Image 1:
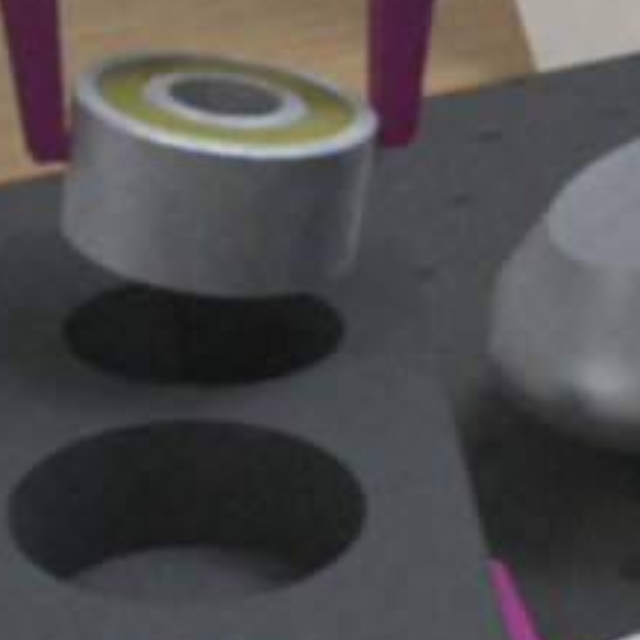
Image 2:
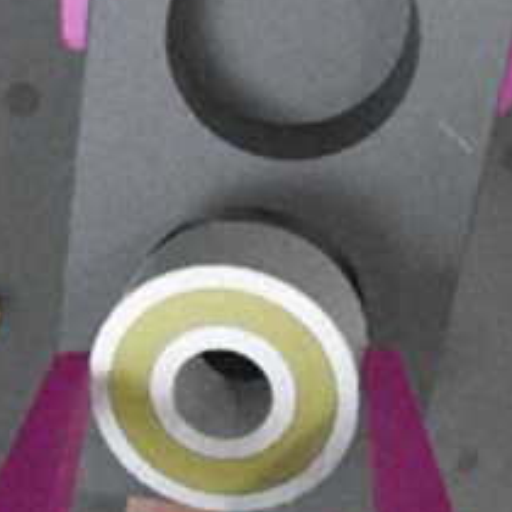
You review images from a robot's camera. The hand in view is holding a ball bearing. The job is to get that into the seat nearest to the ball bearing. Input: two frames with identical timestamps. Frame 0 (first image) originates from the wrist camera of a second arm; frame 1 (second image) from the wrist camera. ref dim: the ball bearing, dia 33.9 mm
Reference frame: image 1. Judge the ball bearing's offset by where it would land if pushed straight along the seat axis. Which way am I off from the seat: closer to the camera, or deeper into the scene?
Closer to the camera.
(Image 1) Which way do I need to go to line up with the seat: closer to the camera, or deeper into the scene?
Deeper into the scene.
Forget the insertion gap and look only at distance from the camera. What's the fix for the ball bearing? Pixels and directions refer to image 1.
Move it away from the camera.
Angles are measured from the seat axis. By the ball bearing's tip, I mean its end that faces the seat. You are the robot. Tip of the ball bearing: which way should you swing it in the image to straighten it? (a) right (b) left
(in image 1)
a
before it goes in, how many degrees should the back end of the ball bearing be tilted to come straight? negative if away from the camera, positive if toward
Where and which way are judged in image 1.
-3°
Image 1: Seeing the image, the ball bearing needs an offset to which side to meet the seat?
The left
